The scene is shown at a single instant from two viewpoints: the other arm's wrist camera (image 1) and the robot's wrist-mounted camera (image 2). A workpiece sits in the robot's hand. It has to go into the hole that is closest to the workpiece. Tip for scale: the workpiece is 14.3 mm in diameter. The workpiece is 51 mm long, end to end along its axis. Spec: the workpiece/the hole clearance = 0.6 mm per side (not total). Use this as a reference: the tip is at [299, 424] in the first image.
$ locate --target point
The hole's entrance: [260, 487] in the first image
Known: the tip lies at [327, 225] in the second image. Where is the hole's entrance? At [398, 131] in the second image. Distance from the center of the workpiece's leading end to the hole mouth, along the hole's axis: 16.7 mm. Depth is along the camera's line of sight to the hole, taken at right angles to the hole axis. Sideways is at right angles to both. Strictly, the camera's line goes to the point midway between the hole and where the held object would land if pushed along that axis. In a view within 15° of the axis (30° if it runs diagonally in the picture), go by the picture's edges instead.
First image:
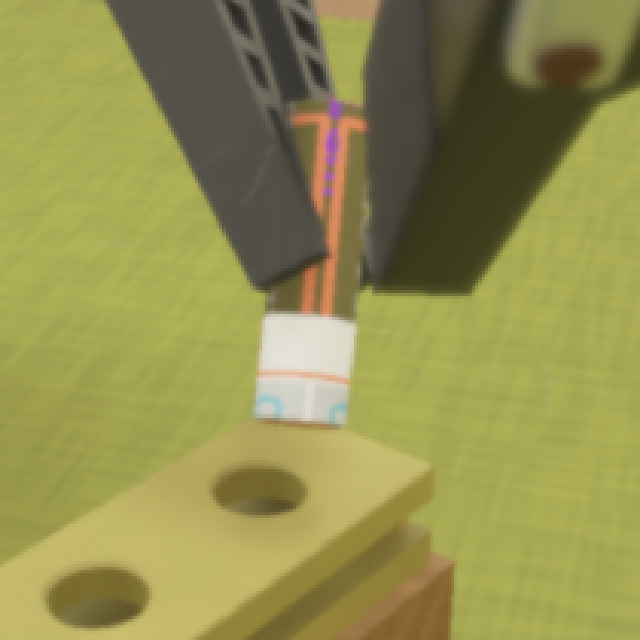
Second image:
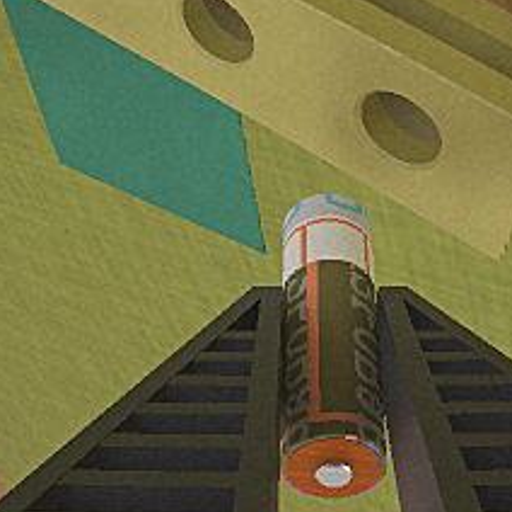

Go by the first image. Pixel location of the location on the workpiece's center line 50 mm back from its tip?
[329, 110]
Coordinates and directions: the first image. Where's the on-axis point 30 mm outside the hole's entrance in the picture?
[258, 324]
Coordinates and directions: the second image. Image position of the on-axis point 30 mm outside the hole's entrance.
[300, 256]
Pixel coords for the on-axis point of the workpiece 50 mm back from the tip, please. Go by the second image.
[334, 469]
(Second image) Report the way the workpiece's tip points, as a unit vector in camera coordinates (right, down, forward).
[0.00, -0.67, 0.74]
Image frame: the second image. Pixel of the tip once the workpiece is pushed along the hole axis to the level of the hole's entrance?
[377, 161]
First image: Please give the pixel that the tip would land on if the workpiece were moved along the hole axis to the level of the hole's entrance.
[299, 514]
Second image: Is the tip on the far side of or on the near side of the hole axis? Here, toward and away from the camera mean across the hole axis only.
Far side
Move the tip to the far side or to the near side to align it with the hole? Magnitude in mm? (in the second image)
Near side, 10.2 mm
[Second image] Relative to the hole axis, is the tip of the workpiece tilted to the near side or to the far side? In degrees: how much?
Far side, 26°
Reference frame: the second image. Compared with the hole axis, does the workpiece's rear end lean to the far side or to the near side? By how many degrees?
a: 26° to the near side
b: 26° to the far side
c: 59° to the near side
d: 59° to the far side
a
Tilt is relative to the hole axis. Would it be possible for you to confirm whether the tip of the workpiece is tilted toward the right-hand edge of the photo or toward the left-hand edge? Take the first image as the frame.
It is tilted toward the left-hand edge.
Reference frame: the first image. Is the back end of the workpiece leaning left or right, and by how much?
Right, 6°
